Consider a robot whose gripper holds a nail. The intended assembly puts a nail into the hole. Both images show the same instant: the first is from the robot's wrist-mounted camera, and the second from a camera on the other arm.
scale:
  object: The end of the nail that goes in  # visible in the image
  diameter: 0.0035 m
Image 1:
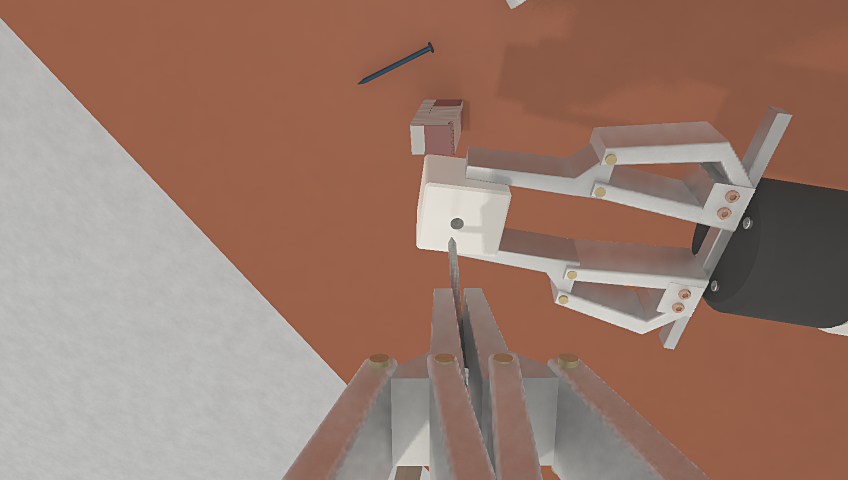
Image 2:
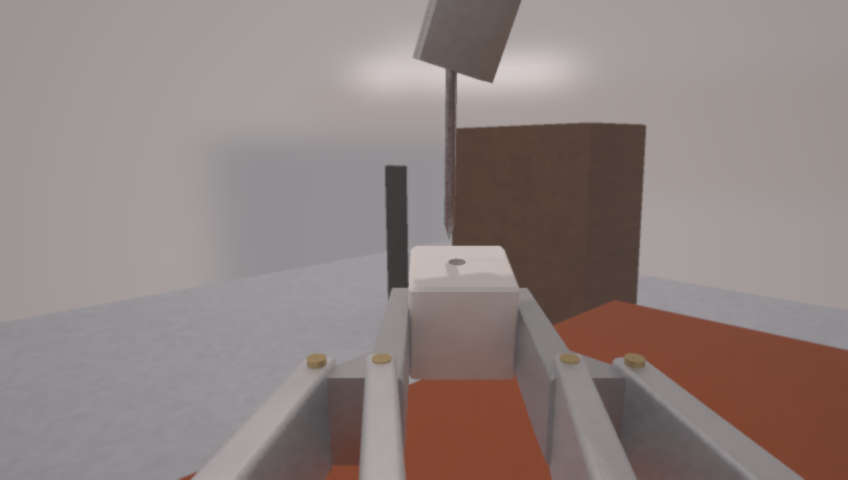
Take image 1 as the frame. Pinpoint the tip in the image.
(451, 237)
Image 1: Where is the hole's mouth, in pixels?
(457, 223)
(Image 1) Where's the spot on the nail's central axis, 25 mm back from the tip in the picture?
(454, 271)
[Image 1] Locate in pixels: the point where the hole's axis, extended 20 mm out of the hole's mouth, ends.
(459, 248)
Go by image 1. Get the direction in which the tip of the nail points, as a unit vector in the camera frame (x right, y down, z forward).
[0.00, -0.52, 0.85]
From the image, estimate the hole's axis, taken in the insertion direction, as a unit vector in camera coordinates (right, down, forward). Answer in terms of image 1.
[0.00, -0.52, 0.85]
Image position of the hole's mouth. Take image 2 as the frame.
(457, 261)
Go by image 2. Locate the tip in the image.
(449, 238)
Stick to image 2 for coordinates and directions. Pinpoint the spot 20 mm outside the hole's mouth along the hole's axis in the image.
(458, 203)
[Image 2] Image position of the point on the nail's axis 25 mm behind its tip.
(450, 164)
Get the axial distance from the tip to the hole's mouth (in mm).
7.3
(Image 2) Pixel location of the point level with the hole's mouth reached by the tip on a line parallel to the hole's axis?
(448, 259)
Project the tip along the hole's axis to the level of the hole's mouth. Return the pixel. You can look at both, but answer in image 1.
(450, 228)
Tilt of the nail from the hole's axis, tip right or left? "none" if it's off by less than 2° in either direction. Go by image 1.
none
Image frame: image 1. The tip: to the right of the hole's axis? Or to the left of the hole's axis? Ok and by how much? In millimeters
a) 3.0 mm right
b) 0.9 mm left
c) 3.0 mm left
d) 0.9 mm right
c
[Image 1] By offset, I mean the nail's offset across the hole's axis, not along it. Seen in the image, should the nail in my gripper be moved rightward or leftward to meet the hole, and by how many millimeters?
Rightward, 3.0 mm
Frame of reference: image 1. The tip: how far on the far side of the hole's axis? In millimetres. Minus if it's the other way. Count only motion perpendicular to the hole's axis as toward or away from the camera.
2.0
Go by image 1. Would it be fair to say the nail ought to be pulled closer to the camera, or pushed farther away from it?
pulled
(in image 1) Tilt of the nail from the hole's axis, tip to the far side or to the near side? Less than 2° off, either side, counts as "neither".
neither
